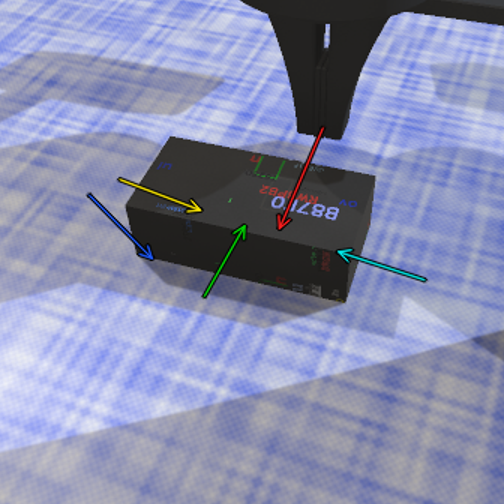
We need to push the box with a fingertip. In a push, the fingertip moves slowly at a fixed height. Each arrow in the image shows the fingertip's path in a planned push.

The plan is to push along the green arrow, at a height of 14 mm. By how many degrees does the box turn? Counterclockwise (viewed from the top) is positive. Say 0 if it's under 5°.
0
